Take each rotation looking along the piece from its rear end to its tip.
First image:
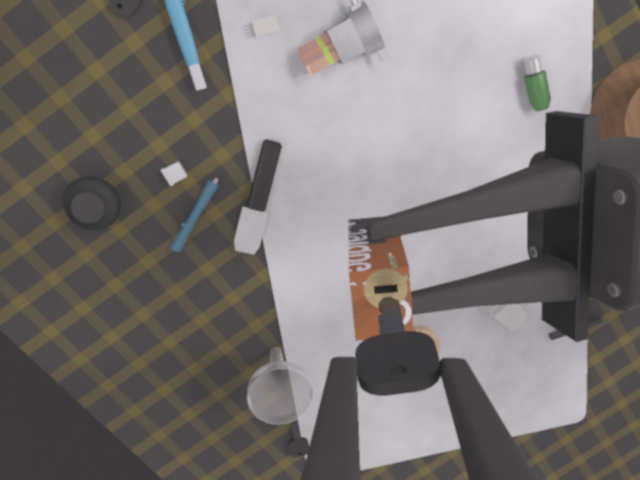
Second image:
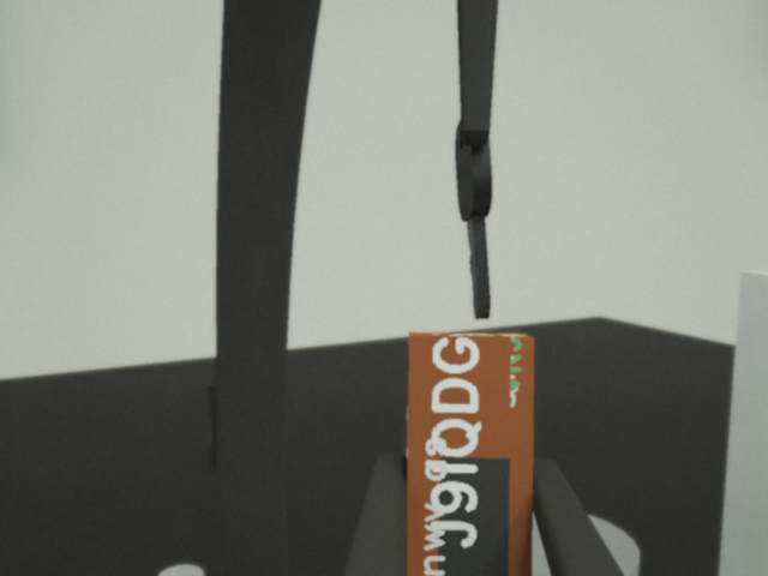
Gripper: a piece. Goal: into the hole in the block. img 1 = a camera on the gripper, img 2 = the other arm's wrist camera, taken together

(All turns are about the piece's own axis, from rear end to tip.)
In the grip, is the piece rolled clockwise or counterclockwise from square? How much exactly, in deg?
counterclockwise, 9 degrees
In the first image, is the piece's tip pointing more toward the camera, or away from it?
away
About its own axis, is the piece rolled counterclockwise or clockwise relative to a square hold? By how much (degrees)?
counterclockwise, 9 degrees
